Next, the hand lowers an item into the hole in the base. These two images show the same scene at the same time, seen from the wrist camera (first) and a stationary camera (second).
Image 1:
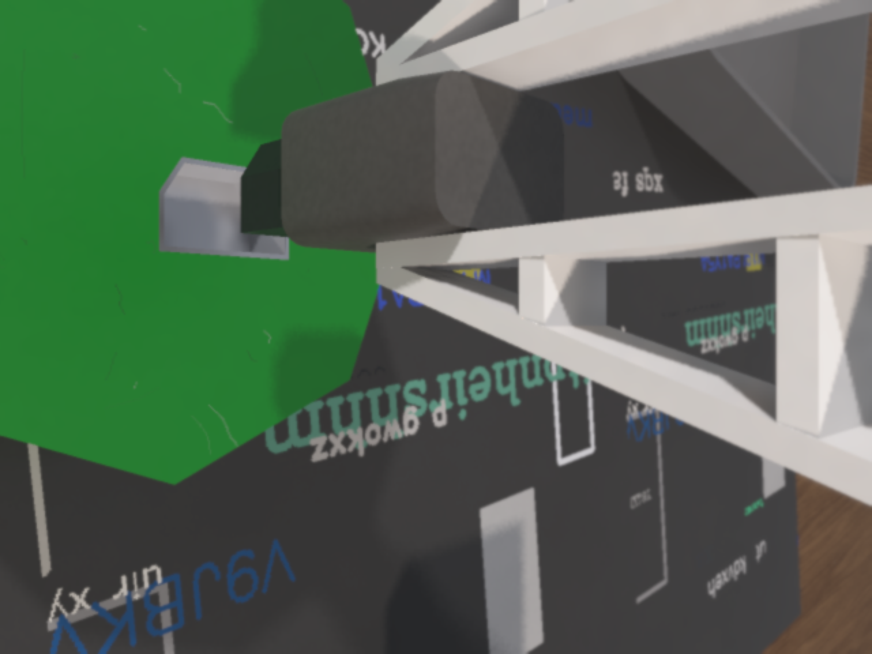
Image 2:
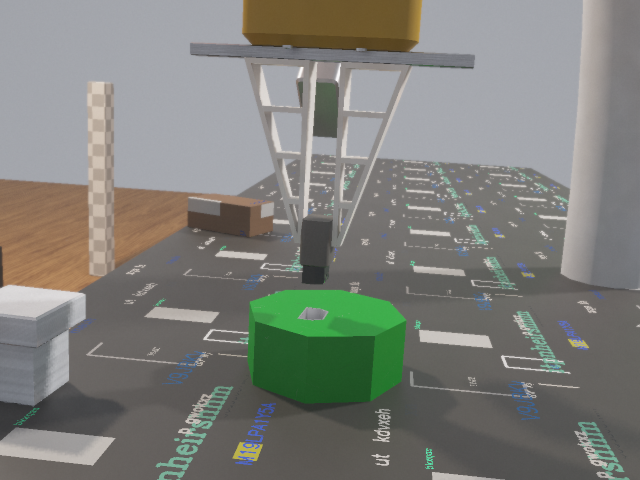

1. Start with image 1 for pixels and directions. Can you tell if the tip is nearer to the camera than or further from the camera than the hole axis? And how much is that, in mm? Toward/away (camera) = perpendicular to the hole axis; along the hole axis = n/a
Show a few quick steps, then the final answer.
Image 1: tip at (303, 196), hole at (228, 210)
Image 2: tip at (315, 280), hole at (314, 314)
Let g be the gap along the axis, d the offset away from image 1's camera, and s the offset downward in image 1
s ≈ 0.0 mm
In image 1 it looks 9.0 mm out along the axis: 0.53 g + 0.85 d = 9.0
In image 2 it looks 16.9 mm out along the axis: 0.95 g - 0.31 d - 0.02 s = 16.9
Solving: g = 17.7 mm, d = -0.4 mm
=> nearer, 0.4 mm

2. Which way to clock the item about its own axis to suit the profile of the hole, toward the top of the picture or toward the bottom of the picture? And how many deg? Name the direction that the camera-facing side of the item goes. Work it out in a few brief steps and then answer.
Across its tip, its midline runs from (303, 153) to (303, 239)
Matched to the hole, that would run from (303, 153) to (303, 239)
So it's rolled about 0°
=> 0 degrees

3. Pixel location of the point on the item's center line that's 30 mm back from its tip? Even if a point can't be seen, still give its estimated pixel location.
(492, 161)

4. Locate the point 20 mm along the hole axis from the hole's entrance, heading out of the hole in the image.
(317, 194)

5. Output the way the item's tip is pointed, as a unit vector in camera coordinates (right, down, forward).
[-0.73, 0.00, 0.69]

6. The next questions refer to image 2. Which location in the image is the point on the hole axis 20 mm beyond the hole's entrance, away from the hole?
(316, 275)

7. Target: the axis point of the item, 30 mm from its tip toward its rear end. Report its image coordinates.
(319, 220)

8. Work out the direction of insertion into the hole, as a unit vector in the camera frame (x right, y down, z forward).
[-0.05, 0.98, 0.20]

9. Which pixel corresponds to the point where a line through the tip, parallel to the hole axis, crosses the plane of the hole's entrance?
(314, 313)

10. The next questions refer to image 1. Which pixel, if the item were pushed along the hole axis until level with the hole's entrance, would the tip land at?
(226, 210)
